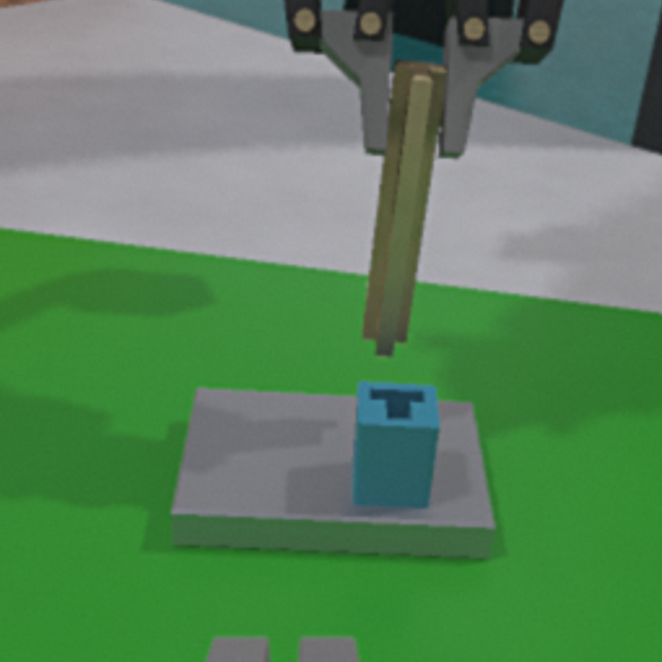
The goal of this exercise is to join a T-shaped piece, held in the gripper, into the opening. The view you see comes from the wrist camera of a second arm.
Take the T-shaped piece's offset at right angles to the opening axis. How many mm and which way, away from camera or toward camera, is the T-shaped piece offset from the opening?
29 mm away from the camera.

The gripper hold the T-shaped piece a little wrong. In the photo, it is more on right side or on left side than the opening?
Left side

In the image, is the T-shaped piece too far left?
Yes

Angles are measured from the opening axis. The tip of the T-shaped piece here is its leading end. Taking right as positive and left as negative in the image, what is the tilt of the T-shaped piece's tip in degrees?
-2°

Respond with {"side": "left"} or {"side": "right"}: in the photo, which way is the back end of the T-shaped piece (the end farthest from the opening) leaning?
{"side": "right"}
